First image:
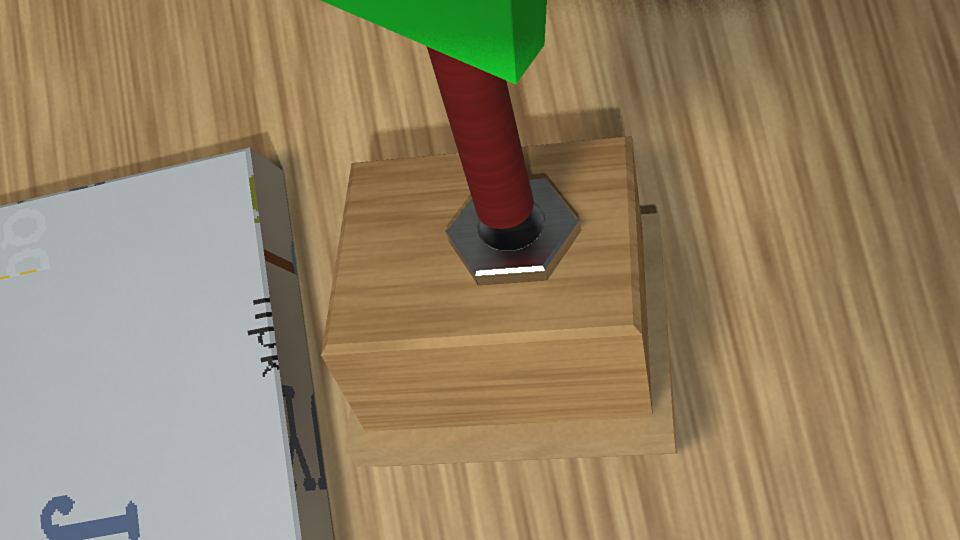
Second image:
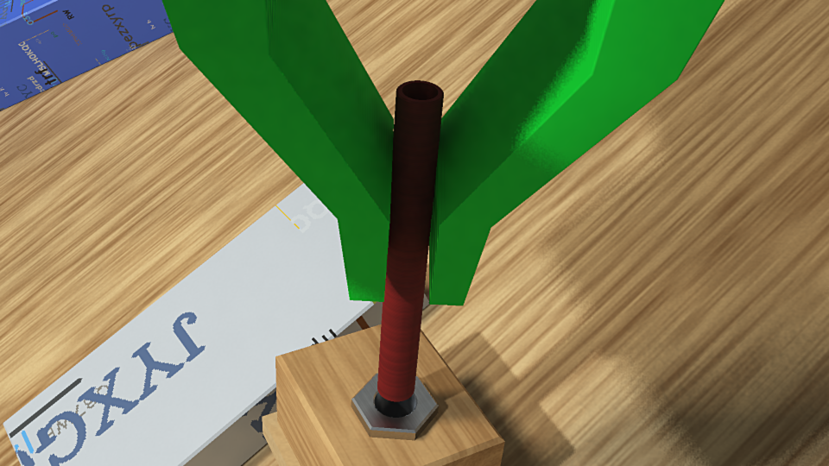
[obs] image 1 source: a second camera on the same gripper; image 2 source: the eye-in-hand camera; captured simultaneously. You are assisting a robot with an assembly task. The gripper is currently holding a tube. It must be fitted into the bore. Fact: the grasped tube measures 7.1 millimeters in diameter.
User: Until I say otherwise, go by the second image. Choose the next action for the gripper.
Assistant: It's lined up and straight, so slide it straight in.
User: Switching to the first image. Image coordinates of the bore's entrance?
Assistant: (511, 223)
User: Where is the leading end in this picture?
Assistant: (504, 205)
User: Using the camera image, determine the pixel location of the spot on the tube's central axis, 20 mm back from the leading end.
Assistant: (473, 86)
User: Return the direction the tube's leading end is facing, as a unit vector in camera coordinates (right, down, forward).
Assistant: [0.19, 0.59, 0.79]
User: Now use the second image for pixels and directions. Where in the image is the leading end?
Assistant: (396, 387)
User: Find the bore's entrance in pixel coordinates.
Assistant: (395, 400)
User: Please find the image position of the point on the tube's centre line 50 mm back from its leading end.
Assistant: (414, 166)
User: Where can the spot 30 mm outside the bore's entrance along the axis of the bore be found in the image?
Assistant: (405, 281)
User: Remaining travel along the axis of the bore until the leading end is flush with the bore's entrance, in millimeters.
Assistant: 3.4 mm
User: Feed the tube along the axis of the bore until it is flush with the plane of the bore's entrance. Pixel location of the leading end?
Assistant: (394, 400)
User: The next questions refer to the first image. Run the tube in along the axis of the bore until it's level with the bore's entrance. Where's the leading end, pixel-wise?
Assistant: (509, 223)
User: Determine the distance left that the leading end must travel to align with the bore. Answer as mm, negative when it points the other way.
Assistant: -0.2
